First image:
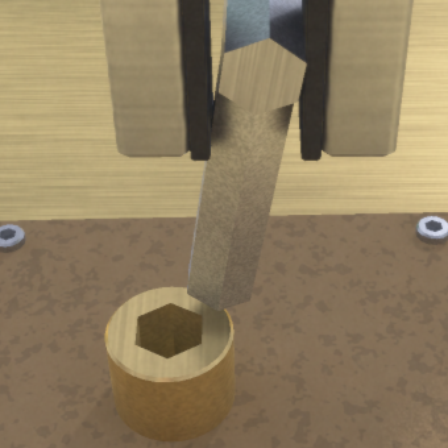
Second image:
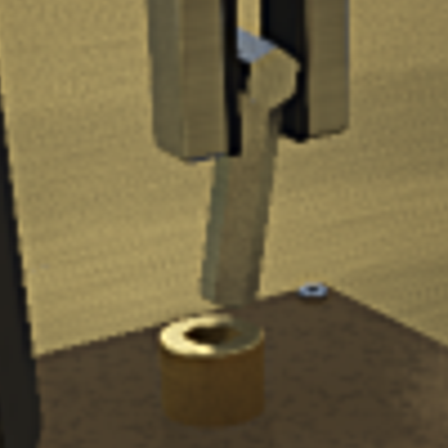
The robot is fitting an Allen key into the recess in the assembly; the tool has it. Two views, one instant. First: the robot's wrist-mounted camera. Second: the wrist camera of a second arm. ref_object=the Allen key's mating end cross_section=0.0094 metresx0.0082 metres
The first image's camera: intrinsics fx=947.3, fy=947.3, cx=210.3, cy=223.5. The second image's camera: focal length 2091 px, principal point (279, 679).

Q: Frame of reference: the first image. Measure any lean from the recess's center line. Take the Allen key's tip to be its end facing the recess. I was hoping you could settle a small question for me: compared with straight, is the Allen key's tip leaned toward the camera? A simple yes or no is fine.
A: No
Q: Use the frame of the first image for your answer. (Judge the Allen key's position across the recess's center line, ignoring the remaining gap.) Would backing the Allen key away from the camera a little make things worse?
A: Yes
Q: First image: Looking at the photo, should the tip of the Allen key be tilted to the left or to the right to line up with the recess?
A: To the right.
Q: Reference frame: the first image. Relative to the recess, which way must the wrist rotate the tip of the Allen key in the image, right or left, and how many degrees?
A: Right, 8 degrees
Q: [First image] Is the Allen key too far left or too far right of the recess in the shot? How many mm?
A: Right, 6.7 mm
